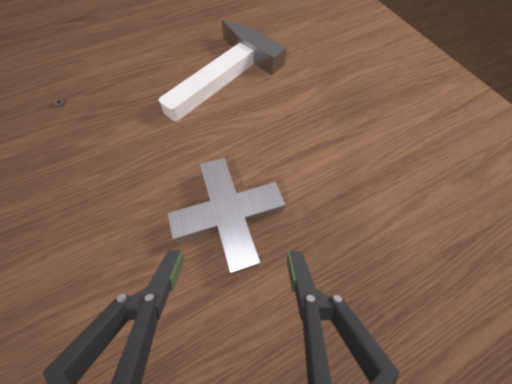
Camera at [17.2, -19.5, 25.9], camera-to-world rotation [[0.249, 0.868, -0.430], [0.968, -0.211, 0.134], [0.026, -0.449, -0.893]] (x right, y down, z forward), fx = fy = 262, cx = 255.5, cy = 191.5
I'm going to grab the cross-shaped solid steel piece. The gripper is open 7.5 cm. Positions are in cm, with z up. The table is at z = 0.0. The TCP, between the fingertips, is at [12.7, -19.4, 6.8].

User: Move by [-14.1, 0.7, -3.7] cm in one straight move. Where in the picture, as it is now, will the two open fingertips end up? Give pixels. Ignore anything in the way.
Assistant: [180, 135] and [249, 136]

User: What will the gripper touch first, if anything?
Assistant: Nothing

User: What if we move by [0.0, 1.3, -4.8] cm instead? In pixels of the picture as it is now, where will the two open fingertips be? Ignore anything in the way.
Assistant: [210, 264] and [293, 265]

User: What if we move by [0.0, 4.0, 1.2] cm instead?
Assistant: [236, 237] and [342, 239]
